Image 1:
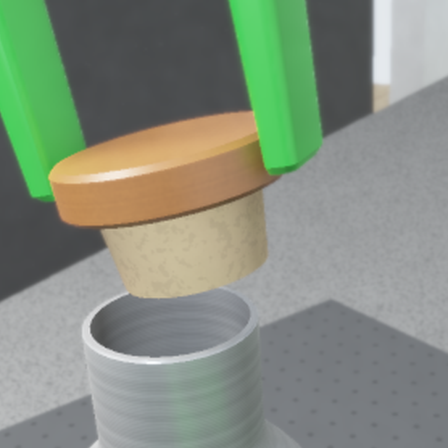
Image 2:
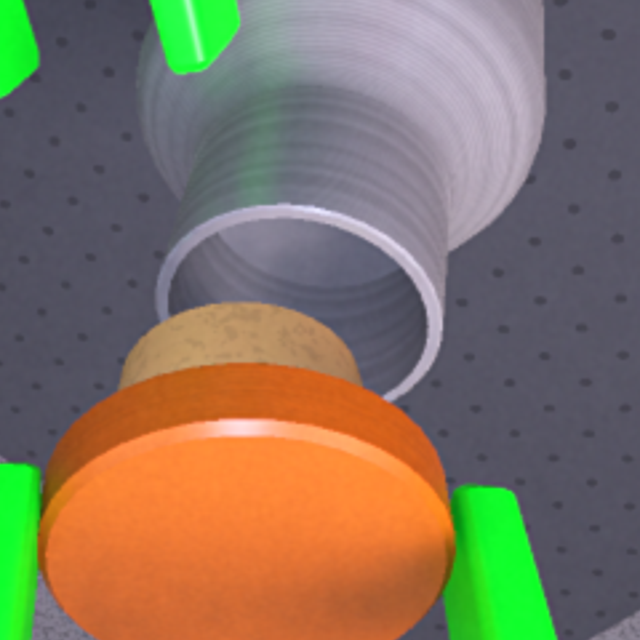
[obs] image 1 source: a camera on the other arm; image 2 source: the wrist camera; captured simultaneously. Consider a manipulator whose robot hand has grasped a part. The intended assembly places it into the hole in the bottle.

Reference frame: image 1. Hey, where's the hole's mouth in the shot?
(170, 317)
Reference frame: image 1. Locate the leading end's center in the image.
(196, 268)
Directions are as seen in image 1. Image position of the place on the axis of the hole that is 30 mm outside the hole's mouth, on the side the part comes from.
(153, 160)
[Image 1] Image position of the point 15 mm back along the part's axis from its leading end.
(176, 189)
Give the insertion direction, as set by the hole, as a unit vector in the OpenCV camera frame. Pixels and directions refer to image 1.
[0.06, 0.90, 0.43]
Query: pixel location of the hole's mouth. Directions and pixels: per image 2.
(295, 319)
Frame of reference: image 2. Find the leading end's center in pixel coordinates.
(239, 388)
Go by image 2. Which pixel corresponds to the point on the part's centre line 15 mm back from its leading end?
(242, 497)
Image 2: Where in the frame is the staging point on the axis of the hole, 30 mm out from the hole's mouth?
(257, 527)
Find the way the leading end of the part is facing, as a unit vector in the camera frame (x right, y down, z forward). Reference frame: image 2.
[0.03, -0.62, 0.79]
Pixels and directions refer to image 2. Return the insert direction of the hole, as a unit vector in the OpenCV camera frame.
[0.21, -0.59, 0.78]
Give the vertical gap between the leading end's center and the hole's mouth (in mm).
9.2
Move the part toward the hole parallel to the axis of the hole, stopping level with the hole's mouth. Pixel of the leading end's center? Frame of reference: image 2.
(251, 331)
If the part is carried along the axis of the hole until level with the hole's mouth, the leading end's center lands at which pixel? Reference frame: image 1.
(200, 314)
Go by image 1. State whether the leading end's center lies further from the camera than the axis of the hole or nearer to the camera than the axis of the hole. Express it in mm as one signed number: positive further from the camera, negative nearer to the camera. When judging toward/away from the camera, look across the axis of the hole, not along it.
0.3
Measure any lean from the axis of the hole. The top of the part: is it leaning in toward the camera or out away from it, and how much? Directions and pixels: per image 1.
Out away from the camera, 6 degrees
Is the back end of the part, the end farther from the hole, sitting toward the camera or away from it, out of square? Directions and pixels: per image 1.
Away from it
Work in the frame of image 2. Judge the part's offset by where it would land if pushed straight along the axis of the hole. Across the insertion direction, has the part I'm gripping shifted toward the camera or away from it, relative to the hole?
It has shifted away from the camera.
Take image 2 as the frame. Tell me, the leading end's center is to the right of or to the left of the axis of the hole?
Left
